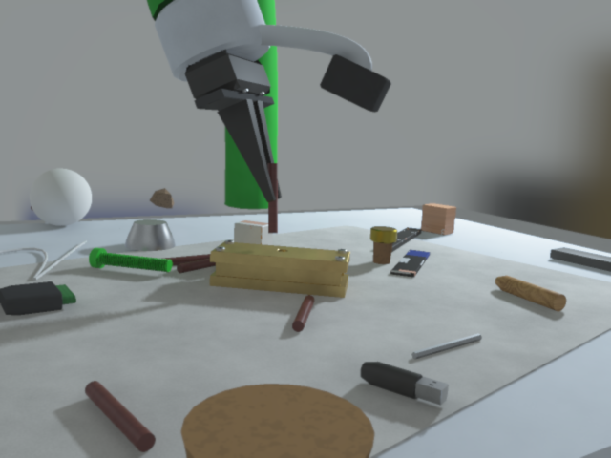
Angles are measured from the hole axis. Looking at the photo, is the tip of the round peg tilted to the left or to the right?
To the right.

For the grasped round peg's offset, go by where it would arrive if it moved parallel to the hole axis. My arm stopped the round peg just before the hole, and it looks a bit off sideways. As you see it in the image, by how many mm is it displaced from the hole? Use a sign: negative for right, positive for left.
+7.8 mm

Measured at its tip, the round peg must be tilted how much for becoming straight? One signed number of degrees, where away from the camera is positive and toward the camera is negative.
+8°

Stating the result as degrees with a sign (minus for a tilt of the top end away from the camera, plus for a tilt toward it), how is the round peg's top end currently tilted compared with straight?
-8°

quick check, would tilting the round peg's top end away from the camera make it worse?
yes
